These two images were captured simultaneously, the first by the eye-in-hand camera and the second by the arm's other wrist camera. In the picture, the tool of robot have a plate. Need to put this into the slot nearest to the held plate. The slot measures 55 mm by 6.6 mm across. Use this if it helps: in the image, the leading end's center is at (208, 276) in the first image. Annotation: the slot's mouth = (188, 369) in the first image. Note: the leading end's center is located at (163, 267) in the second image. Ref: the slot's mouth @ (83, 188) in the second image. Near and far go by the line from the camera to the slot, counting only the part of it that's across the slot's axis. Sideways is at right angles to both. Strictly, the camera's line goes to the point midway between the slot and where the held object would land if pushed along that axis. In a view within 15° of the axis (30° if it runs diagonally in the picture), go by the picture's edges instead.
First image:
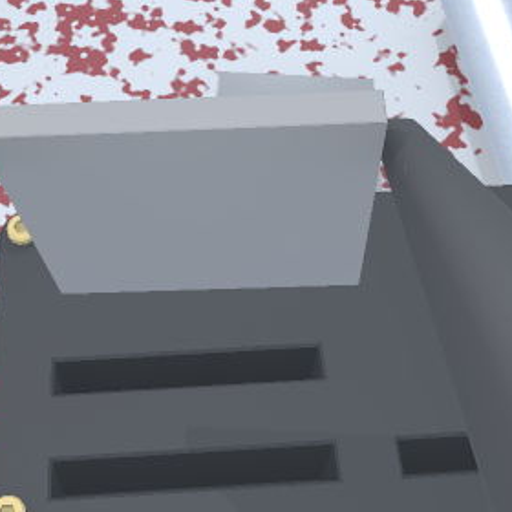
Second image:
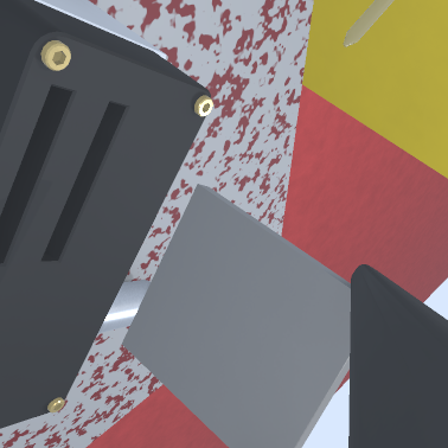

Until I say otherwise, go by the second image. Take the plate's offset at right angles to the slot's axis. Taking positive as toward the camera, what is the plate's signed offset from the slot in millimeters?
-4.7 mm

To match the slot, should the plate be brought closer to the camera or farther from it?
Closer

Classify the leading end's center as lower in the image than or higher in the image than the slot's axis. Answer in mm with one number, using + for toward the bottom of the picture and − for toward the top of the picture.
1.8

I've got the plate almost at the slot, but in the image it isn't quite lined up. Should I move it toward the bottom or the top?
top

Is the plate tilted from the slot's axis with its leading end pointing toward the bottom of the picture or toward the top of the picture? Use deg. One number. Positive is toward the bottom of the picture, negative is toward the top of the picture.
2

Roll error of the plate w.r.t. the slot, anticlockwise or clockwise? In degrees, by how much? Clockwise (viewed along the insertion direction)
clockwise, 3 deg

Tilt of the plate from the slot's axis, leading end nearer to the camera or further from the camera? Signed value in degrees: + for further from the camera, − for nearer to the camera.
7
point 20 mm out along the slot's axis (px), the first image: (188, 330)
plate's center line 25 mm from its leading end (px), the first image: (199, 223)
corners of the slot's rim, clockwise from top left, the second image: (110, 103), (127, 107), (59, 261), (41, 262)
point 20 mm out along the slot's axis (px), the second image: (125, 225)
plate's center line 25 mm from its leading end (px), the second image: (221, 314)
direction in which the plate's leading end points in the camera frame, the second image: [-0.73, -0.53, 0.43]
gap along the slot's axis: 35.9 mm
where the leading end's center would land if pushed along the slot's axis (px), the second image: (87, 199)
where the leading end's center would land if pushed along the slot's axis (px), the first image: (205, 352)
